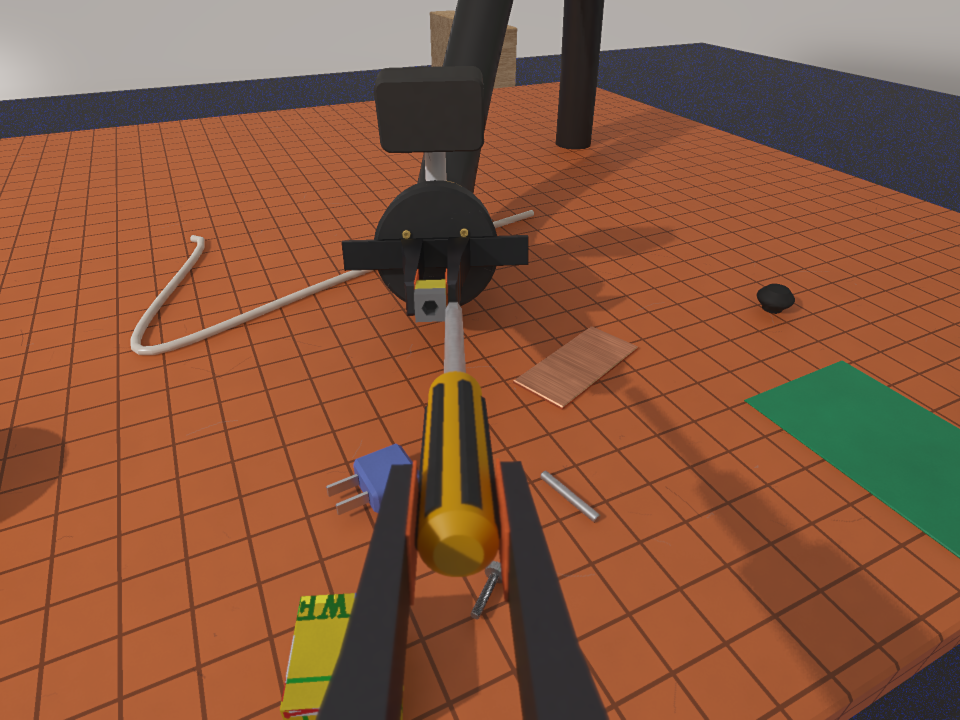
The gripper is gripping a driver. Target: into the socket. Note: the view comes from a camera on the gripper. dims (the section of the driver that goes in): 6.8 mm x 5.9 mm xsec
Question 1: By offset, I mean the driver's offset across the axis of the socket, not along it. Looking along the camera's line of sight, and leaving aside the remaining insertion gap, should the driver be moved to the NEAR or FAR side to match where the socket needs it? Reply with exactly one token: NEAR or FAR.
FAR
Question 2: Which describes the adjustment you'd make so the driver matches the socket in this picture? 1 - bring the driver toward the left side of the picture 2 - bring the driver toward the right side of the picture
1
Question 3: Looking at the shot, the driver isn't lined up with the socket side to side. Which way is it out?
Right
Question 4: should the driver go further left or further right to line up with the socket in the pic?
further left
